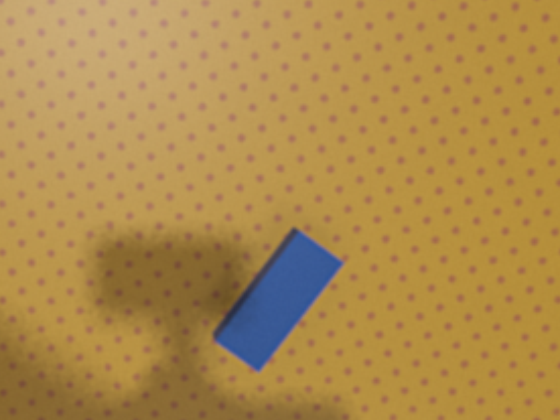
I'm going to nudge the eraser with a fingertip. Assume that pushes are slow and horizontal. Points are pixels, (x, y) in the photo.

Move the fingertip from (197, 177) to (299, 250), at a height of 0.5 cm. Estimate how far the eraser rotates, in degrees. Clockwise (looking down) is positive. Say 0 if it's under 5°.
32

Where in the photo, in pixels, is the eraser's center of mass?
(276, 299)
